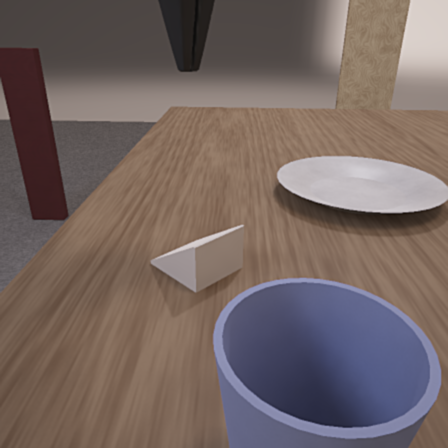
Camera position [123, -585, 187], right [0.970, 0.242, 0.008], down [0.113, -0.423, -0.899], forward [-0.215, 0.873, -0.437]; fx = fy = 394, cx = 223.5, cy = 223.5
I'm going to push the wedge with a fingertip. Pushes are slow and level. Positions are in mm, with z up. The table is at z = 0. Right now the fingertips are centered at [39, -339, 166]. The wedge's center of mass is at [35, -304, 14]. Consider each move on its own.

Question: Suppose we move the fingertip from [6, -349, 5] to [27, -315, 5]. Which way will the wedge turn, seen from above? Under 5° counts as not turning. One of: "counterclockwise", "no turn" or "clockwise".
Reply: no turn

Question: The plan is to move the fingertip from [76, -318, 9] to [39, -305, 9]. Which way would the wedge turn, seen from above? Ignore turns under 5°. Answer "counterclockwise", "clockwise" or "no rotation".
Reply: no rotation

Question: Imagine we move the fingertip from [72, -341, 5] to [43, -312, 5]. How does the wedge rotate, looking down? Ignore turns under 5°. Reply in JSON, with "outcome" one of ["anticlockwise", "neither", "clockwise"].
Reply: {"outcome": "neither"}

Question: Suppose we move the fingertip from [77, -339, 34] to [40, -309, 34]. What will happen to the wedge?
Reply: It slides along with almost no turn.
